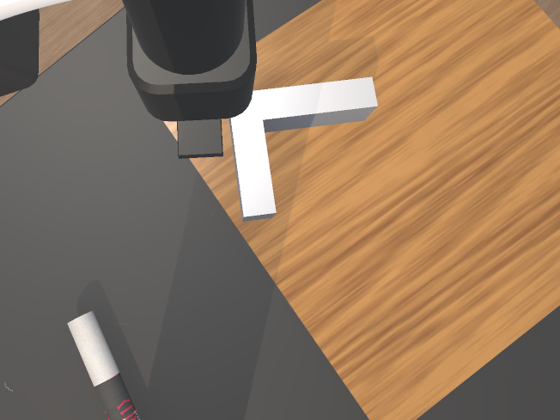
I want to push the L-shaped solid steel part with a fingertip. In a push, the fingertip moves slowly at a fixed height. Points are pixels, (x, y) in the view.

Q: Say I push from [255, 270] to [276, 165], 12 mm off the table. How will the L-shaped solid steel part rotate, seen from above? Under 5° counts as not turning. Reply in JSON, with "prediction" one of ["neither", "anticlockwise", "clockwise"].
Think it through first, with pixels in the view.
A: In the view, it goes mostly up.
The center of mass is at [281, 132].
The push's line passes through the center of mass.
Pushing up, through the center of mass, slides it with almost no turn.
Answer: {"prediction": "neither"}
